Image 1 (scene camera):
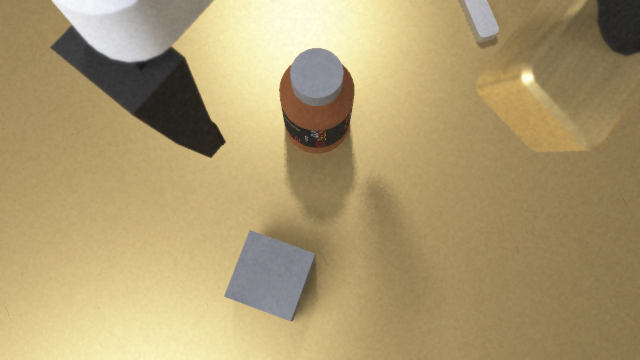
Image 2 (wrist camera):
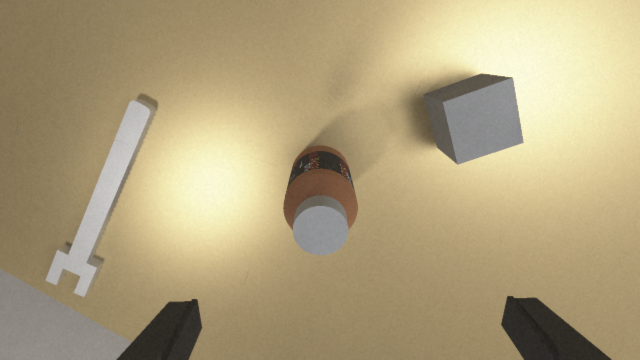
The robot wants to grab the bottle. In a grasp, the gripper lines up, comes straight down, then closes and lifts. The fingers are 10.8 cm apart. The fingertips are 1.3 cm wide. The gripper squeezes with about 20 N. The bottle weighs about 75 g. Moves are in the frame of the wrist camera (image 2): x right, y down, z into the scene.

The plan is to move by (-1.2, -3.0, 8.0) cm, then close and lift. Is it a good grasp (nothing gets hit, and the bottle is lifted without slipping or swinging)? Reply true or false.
true
